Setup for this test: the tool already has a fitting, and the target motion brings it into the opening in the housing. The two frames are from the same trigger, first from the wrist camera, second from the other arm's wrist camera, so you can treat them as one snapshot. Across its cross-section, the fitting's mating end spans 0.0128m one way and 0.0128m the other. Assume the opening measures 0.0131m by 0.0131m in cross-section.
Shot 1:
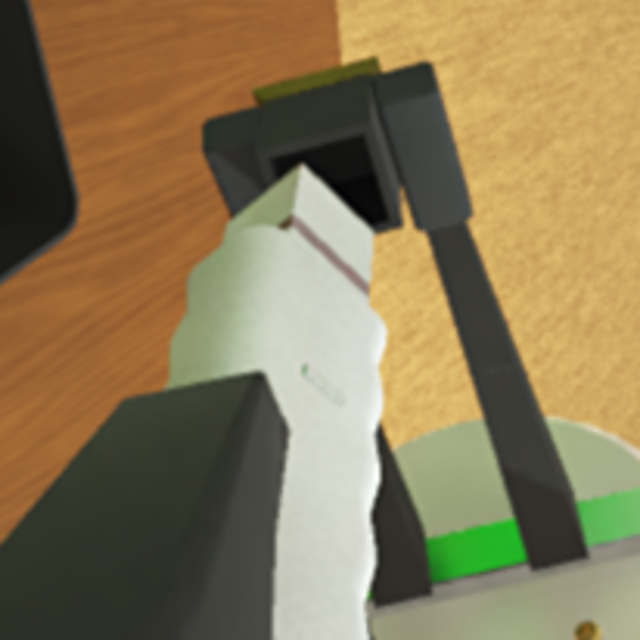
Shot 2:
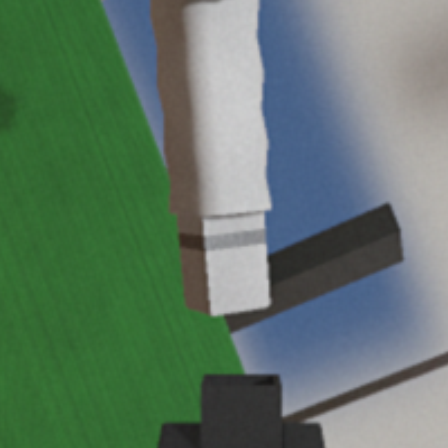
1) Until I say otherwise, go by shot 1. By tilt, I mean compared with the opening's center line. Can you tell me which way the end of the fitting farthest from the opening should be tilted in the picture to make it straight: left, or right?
Right
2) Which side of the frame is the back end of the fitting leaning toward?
Left
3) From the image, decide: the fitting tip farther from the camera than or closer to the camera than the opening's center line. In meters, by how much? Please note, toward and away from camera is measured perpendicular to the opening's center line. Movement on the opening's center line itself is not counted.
closer, 0.0010 m
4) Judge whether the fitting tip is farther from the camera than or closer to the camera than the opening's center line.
closer
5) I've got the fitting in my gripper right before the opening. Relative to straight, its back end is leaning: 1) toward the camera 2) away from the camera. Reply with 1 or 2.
2
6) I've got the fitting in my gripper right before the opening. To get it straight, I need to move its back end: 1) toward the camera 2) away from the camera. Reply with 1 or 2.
1
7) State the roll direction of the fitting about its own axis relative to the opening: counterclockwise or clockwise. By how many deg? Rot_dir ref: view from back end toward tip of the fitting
counterclockwise, 26 degrees
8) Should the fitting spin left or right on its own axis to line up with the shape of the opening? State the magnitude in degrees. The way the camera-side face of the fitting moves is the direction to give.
right, 26 degrees
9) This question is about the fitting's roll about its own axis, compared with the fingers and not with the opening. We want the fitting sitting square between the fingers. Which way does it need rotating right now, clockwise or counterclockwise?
It needs rotating clockwise, by 26°.
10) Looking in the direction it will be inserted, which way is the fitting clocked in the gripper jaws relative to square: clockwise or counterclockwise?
Counterclockwise
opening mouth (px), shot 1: (330, 190)
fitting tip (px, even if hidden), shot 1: (300, 226)
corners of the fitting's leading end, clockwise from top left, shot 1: (231, 221), (302, 164), (370, 230), (299, 284)
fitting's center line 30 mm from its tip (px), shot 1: (278, 370)
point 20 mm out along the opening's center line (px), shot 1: (327, 254)
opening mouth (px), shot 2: (241, 380)
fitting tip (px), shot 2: (226, 307)
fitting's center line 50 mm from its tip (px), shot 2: (205, 37)
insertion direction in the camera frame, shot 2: [0.00, 0.97, 0.22]
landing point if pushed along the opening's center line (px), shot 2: (227, 378)
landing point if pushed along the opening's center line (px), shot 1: (305, 181)
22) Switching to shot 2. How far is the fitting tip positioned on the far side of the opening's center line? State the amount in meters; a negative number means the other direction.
0.0021
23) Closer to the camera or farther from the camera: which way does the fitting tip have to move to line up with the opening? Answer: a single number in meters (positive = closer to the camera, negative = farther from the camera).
0.0021
